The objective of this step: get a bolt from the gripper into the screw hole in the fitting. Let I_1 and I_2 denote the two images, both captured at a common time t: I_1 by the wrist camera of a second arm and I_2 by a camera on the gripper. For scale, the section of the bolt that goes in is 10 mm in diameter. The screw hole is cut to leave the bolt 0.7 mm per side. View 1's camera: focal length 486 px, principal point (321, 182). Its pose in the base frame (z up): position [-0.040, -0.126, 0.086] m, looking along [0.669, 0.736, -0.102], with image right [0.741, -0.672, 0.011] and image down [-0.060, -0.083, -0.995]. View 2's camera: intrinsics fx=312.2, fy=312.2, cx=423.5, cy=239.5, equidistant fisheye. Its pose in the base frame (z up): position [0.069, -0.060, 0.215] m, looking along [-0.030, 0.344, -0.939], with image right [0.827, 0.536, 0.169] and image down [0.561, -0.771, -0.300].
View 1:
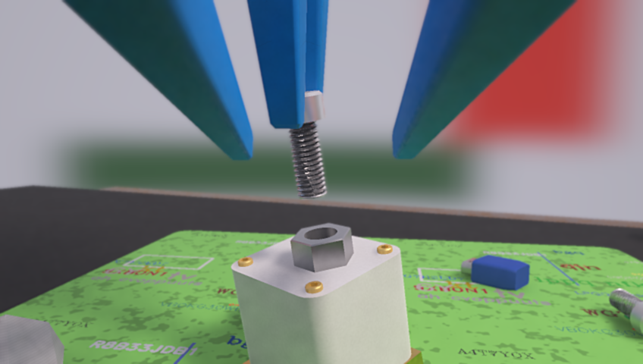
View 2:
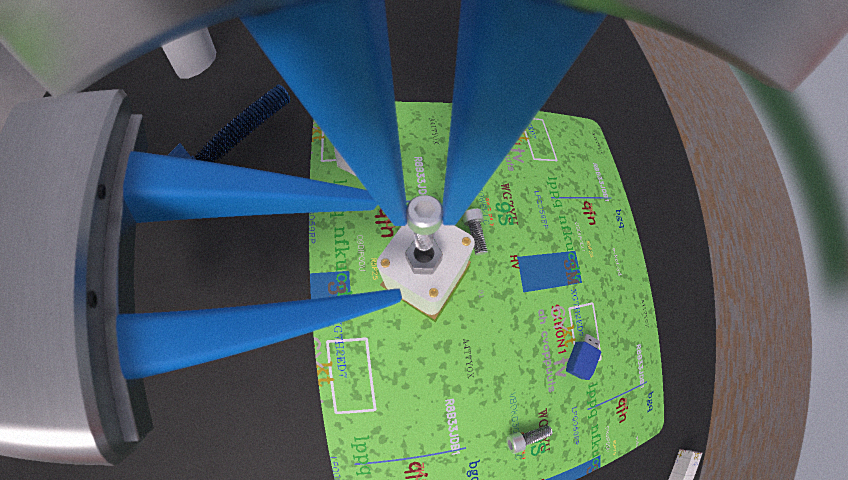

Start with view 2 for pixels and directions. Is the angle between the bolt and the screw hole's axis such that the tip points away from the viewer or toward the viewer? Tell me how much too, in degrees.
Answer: 0°
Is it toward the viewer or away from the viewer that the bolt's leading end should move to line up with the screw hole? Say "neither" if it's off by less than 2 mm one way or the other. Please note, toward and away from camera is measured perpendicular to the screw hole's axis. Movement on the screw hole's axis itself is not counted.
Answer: neither
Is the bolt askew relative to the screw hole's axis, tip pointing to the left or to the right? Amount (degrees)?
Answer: 0°
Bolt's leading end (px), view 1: (312, 195)
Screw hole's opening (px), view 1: (320, 233)
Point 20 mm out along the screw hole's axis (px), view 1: (312, 175)
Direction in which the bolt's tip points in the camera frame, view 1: [0.14, 0.96, 0.23]
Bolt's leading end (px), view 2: (424, 242)
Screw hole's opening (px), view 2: (424, 253)
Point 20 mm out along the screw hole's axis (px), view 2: (424, 238)
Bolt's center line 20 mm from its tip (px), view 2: (424, 224)
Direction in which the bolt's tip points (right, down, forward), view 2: [-0.01, 0.41, 0.91]
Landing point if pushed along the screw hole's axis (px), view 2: (424, 251)
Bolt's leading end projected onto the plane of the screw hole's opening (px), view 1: (318, 233)
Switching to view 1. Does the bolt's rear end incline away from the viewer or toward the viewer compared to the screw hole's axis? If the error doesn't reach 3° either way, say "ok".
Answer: ok
